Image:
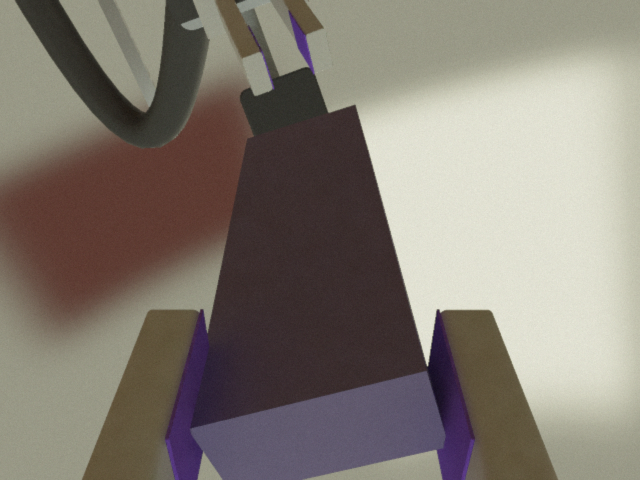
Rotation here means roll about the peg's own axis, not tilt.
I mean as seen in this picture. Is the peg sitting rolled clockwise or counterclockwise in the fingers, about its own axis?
counterclockwise
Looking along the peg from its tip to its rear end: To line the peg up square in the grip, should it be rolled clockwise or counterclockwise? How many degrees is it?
counterclockwise, 18°
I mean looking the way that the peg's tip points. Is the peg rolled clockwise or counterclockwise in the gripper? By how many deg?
counterclockwise, 18°
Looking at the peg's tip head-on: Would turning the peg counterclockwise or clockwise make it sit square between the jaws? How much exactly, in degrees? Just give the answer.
counterclockwise, 18°
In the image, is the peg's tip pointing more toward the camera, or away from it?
away
